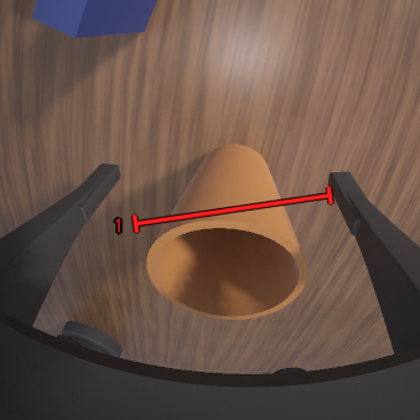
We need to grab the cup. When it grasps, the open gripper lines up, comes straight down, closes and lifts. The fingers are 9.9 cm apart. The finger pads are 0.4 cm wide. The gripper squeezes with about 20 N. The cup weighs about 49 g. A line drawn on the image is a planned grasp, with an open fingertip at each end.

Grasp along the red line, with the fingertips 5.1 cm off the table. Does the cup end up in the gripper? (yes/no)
yes
